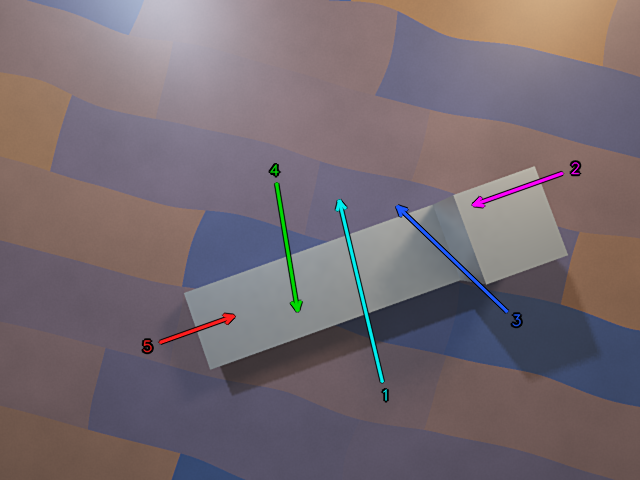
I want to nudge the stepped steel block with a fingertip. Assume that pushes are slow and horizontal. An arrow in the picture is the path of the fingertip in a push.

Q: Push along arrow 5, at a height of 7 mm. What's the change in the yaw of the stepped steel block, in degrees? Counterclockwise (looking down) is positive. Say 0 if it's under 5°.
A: 0
